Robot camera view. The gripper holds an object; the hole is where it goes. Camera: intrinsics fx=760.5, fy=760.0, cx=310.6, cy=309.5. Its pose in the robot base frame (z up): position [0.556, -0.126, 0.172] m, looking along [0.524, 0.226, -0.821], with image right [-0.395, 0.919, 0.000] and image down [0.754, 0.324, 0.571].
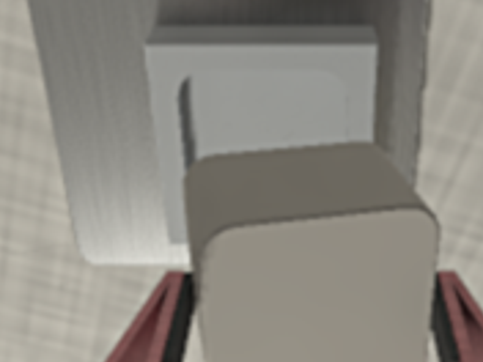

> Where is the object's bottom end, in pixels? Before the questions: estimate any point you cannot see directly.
[289, 241]
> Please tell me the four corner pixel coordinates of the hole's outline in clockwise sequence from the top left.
[174, 70], [349, 70], [344, 225], [190, 225]
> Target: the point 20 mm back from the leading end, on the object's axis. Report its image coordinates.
[316, 303]
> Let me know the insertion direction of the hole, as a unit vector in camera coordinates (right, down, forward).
[0.00, -0.57, 0.82]
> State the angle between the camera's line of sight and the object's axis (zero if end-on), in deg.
31°
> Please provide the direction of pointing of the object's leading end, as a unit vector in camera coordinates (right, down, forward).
[-0.23, -0.55, 0.80]
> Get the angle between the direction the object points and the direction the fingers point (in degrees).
13°
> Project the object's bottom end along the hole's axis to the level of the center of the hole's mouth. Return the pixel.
[293, 145]
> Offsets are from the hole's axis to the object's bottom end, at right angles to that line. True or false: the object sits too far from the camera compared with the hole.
False
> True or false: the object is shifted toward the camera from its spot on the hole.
True
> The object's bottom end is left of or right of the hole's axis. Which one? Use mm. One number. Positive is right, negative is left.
6
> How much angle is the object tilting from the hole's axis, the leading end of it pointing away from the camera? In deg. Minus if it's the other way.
2
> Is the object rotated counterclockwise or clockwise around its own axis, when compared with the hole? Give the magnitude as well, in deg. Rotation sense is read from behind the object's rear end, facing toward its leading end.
0°
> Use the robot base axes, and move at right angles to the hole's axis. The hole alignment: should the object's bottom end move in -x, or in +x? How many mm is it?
+x, 4 mm
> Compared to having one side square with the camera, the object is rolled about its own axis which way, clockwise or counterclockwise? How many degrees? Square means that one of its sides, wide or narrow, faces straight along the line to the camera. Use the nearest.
Clockwise, 19°
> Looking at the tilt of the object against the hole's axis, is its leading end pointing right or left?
Left
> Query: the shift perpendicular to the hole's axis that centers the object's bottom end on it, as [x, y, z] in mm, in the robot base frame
[4.1, -5.2, 0.0]
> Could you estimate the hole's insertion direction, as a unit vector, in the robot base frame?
[0.00, 0.00, -1.00]
